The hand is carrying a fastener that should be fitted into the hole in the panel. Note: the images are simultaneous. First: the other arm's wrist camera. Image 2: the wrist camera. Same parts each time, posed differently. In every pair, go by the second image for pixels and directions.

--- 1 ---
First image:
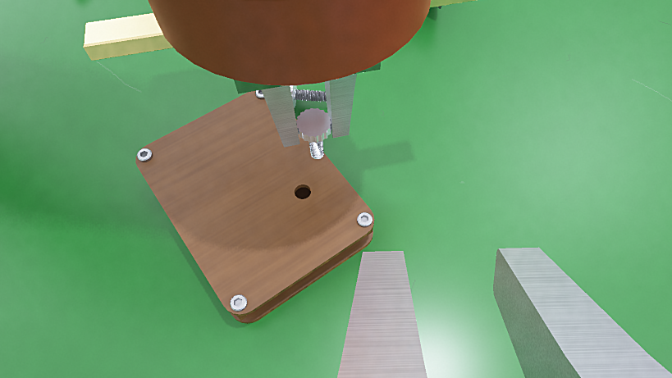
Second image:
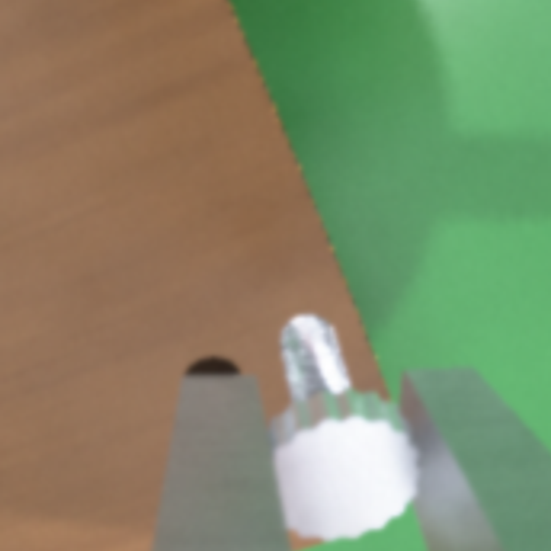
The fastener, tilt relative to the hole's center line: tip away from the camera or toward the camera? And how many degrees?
0°
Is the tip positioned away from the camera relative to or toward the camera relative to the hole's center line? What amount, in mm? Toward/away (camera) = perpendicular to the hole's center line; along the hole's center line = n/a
Toward, 10.6 mm
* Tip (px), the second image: (306, 337)

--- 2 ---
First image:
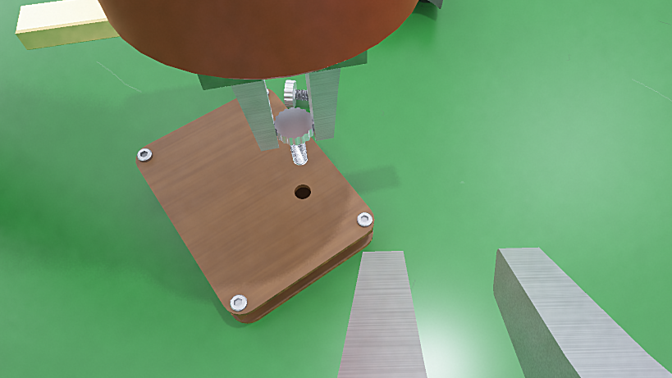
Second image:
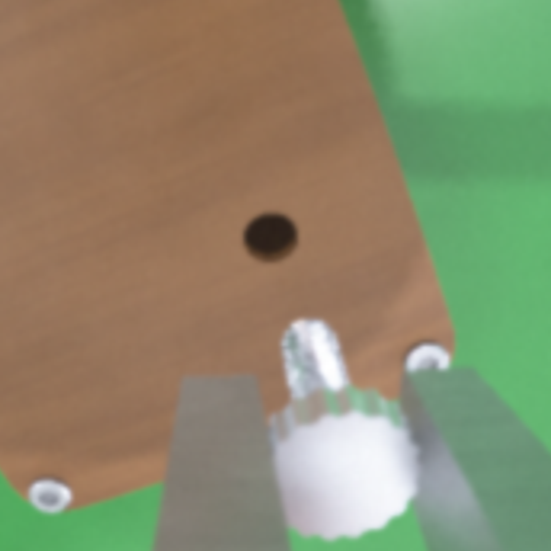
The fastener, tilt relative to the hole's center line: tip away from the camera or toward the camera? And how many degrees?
Away, 2°
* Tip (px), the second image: (308, 342)
